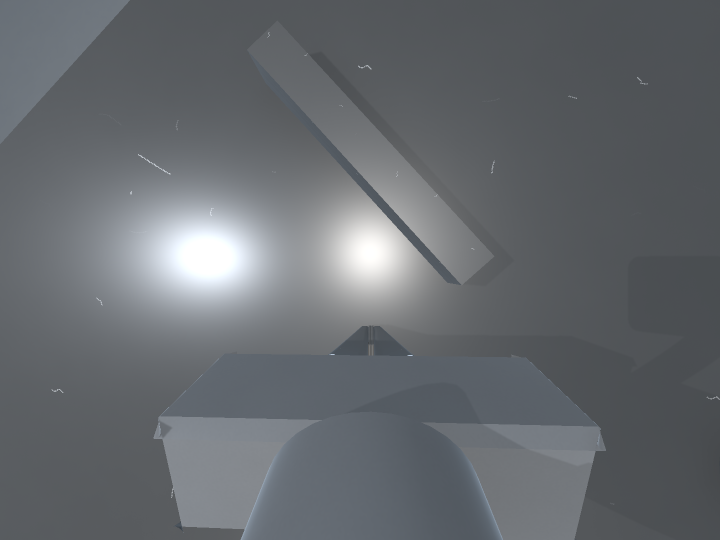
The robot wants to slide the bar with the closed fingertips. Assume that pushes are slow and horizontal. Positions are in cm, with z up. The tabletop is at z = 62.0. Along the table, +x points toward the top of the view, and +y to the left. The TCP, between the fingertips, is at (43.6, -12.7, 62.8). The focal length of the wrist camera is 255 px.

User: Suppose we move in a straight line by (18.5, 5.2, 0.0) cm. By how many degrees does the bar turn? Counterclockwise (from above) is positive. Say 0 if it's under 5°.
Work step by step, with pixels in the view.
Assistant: The push goes from (371, 331) to (294, 59).
In the view, it goes mostly up.
The center of mass is at (368, 160).
The push's line passes left of the center of mass.
Pushing up, left of the center of mass, turns it clockwise.
Answer: -14

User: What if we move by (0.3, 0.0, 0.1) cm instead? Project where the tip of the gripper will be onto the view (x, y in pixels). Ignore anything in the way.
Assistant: (371, 327)

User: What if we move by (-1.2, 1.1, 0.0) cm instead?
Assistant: (355, 349)

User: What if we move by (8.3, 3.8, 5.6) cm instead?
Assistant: (287, 179)

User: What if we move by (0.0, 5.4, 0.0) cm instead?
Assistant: (291, 330)
